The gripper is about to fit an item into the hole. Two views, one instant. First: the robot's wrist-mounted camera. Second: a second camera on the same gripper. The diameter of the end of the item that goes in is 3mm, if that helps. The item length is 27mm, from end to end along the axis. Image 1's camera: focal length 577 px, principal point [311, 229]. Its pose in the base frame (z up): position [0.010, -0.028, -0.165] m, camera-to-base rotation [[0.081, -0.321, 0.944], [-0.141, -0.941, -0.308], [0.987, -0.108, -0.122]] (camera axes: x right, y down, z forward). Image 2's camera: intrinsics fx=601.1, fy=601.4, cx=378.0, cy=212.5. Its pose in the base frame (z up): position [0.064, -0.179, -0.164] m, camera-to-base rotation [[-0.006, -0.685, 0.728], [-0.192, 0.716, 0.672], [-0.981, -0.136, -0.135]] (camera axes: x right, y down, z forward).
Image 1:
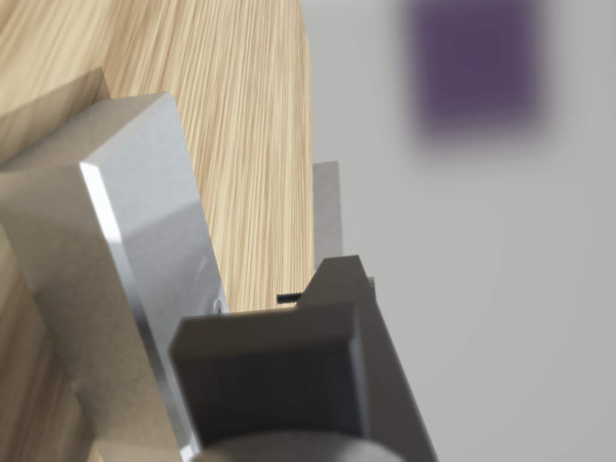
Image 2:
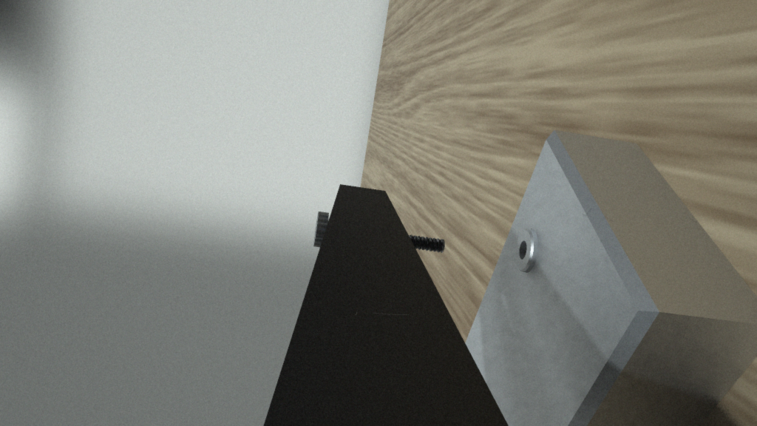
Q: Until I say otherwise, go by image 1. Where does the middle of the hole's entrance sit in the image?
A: [219, 314]
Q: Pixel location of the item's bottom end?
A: [276, 299]
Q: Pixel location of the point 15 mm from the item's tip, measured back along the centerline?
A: [331, 294]
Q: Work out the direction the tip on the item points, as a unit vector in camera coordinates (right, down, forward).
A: [-0.99, 0.11, 0.12]
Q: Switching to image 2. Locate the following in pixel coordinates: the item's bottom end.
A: [443, 246]
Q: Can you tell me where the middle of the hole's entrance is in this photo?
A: [522, 250]
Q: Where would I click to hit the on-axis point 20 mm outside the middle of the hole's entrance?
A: [429, 237]
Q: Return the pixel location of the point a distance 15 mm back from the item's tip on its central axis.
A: [372, 236]
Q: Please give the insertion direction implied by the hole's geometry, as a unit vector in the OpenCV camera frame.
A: [0.98, 0.14, 0.14]
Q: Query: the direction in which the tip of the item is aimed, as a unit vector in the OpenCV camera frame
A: [0.98, 0.14, 0.13]
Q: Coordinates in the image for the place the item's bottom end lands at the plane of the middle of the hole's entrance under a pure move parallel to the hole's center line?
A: [517, 256]
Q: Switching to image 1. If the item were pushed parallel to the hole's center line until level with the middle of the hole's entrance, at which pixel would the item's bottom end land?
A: [218, 305]
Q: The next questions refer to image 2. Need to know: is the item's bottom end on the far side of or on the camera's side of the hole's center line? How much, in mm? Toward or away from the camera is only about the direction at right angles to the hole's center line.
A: 2 mm to the far side
